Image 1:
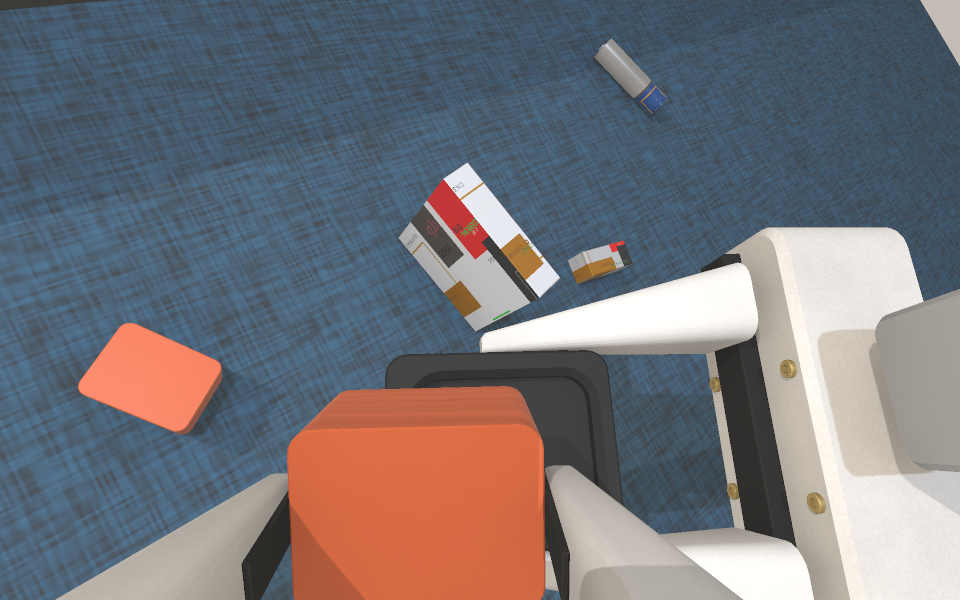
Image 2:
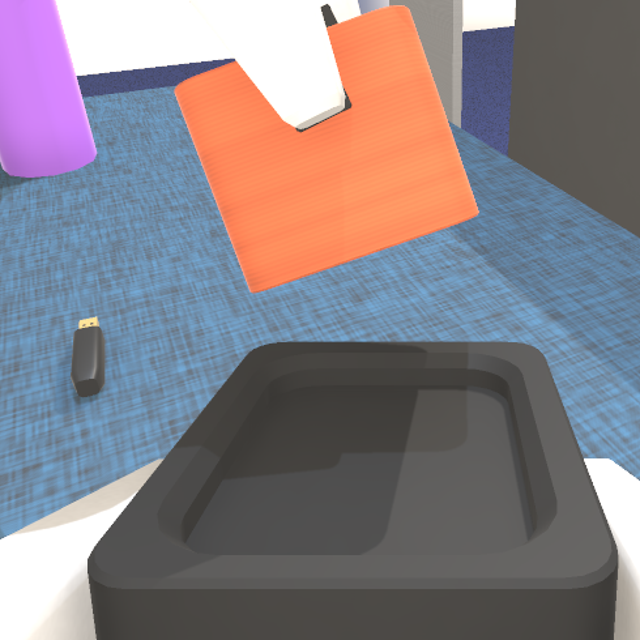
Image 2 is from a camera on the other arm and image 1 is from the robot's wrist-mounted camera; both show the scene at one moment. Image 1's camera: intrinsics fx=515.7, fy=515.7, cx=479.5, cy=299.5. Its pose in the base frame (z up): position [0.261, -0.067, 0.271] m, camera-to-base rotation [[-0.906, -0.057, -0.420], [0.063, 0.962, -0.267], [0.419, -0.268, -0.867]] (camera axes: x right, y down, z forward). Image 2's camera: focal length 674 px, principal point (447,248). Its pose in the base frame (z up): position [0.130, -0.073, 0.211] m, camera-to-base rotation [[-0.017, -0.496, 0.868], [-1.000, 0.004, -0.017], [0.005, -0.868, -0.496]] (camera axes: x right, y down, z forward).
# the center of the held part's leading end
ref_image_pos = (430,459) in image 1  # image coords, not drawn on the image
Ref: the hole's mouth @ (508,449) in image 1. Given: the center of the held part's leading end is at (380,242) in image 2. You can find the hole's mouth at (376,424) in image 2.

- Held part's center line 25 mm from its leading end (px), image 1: (419,514)
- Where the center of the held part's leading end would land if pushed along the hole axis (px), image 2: (382,363)
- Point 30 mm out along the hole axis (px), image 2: (371,197)
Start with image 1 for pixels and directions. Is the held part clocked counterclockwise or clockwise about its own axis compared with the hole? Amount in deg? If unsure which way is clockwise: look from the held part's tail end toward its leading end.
0°
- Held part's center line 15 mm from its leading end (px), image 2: (347,150)
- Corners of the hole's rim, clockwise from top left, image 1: (415,379), (589,373), (605,521), (417,534)
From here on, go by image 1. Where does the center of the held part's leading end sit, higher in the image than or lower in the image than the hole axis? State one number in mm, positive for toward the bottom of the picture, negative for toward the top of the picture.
2
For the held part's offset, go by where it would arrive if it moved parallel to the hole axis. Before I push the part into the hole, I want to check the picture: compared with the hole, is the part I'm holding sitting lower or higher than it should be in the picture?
lower
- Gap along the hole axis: 20 mm
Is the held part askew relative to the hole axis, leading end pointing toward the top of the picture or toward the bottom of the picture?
Up
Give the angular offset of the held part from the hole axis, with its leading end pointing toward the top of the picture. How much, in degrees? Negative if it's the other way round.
19
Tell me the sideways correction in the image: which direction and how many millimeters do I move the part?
Right, 21 mm
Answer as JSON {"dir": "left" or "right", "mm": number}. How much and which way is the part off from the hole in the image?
{"dir": "left", "mm": 21}
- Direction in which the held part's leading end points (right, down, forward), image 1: [-0.02, -0.06, 1.00]
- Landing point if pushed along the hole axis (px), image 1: (427,458)
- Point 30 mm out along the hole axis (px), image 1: (535,449)
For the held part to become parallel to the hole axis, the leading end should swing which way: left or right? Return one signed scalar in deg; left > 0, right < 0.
6
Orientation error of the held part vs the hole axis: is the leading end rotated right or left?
Right
